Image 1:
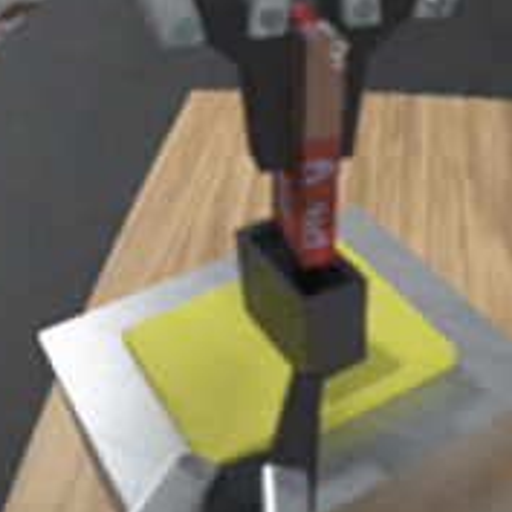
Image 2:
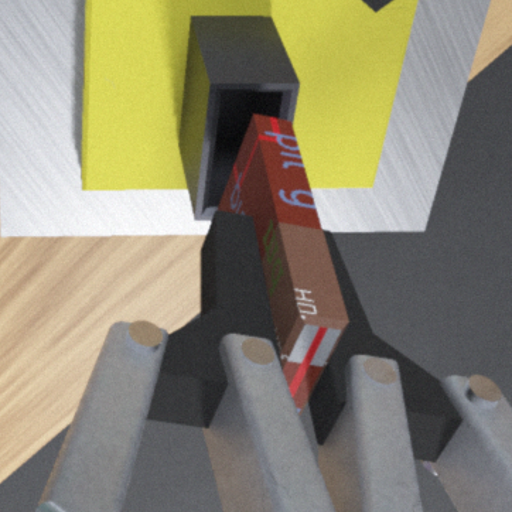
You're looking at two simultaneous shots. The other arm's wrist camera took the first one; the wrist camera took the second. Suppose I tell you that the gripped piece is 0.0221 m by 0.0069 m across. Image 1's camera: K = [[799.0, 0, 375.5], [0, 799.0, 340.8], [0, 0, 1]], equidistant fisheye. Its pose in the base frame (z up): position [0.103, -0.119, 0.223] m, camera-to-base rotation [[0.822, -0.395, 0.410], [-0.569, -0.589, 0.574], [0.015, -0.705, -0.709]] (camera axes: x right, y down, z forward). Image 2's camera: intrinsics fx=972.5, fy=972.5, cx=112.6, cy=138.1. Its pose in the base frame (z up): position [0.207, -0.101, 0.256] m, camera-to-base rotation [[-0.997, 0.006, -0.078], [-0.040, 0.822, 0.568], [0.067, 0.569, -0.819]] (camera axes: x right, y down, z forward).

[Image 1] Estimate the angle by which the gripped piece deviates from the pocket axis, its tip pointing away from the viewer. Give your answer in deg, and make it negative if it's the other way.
-2
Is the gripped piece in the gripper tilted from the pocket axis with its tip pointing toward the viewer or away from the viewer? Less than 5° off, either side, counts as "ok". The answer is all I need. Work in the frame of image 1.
ok
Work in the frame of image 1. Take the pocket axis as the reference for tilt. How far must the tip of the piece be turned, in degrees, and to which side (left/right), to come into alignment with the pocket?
3 degrees, right
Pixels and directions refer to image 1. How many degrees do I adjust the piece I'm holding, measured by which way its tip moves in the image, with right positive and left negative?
3°
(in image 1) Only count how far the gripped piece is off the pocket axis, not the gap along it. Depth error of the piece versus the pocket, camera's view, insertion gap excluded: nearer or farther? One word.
nearer
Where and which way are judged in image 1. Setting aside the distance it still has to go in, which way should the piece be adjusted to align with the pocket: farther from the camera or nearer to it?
Farther
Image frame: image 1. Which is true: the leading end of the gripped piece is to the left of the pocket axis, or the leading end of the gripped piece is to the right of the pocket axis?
Right
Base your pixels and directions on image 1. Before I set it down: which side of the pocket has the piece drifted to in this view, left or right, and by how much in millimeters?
Right, 1.0 millimeters
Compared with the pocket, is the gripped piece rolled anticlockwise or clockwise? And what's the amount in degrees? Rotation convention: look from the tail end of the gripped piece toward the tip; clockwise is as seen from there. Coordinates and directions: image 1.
11° clockwise
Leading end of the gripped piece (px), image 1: [301, 236]
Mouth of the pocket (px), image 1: [298, 252]
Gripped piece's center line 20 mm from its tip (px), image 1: [302, 156]
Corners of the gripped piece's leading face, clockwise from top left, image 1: [275, 214], [297, 209], [329, 261], [306, 266]
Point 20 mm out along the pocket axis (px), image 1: [293, 177]
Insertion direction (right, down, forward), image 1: [-0.01, 0.70, 0.71]
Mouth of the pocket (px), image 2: [244, 155]
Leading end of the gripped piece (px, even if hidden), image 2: [252, 165]
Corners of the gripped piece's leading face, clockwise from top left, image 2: [256, 116], [284, 121], [248, 210], [222, 205]
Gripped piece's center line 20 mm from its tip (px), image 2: [267, 237]
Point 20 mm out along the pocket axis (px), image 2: [266, 224]
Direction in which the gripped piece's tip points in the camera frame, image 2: [-0.01, -0.57, 0.82]
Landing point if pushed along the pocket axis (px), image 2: [246, 146]
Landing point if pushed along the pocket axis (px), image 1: [302, 257]
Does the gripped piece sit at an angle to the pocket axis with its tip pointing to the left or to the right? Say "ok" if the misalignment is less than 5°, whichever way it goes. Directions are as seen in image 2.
ok
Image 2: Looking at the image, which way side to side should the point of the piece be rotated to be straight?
Left
